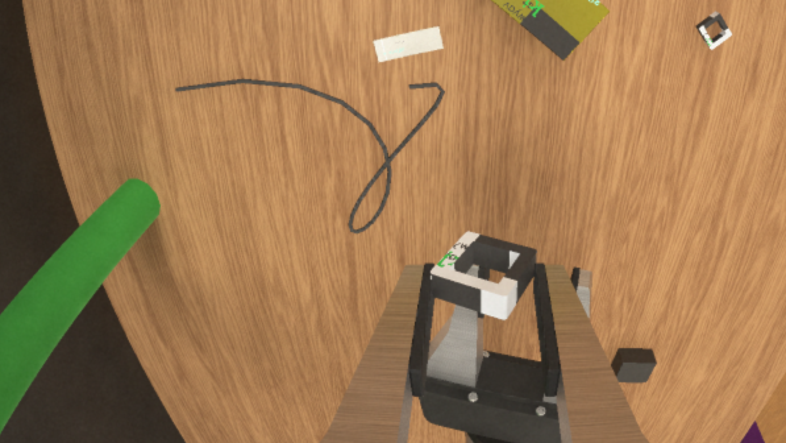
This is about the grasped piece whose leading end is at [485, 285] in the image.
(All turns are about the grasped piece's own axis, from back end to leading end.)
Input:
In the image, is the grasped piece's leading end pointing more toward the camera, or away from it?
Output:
Away
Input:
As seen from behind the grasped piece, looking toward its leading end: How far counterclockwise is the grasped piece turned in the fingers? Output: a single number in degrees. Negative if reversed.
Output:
-25
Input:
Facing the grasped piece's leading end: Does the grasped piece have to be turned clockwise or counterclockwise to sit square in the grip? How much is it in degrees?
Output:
Clockwise, 25 degrees
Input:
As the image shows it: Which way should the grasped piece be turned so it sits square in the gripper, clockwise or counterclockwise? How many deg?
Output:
Counterclockwise, 25 degrees
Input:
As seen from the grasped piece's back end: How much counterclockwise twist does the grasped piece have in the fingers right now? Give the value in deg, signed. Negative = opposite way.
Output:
-25
